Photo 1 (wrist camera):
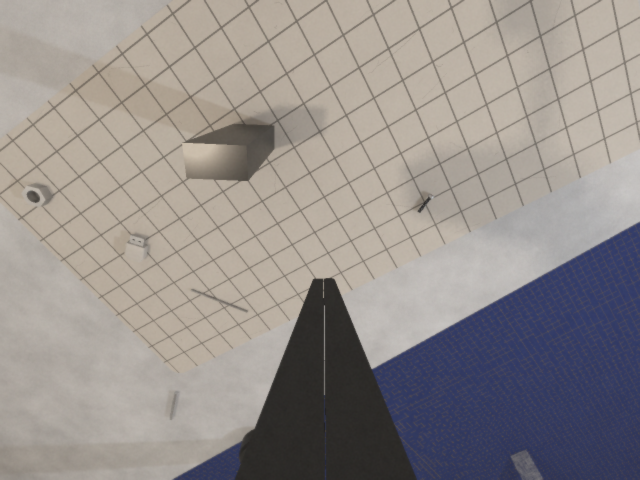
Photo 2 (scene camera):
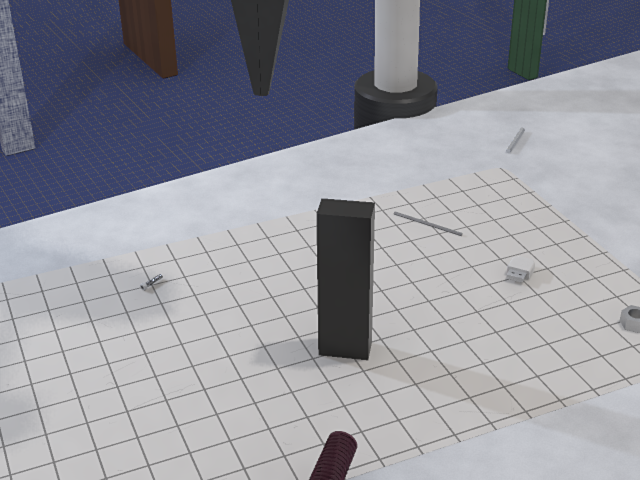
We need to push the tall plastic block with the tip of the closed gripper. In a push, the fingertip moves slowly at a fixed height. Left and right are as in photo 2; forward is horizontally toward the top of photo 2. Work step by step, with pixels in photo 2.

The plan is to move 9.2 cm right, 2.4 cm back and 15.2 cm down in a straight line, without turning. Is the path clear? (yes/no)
Path of the gripper's tip: (261, 95) to (391, 294)
Height above the table: 18.1 cm to 2.9 cm
Nothing is in the way.
Answer: yes
